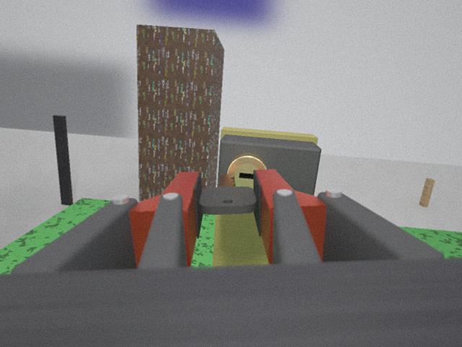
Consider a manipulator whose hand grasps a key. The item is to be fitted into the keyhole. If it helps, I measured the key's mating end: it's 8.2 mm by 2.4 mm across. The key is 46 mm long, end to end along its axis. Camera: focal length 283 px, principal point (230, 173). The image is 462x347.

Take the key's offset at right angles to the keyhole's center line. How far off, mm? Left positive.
10.5 mm
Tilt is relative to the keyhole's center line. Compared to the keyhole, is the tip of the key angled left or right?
Left.
